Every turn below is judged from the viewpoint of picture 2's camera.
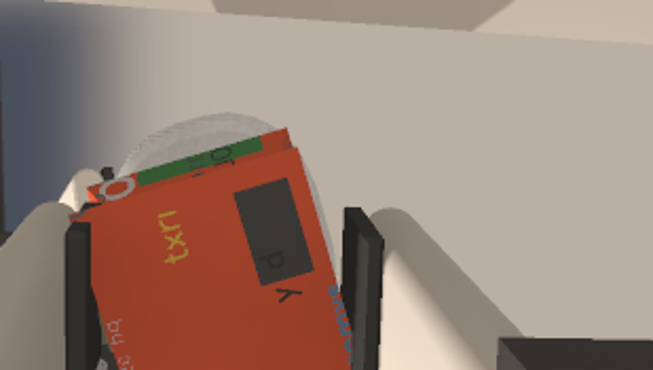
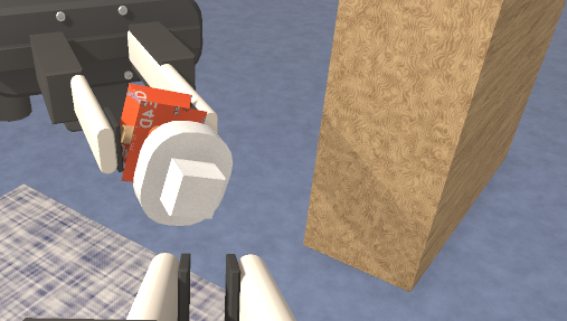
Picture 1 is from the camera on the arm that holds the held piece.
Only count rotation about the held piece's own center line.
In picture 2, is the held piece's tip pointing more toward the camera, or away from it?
toward
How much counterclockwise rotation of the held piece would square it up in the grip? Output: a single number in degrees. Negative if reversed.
18
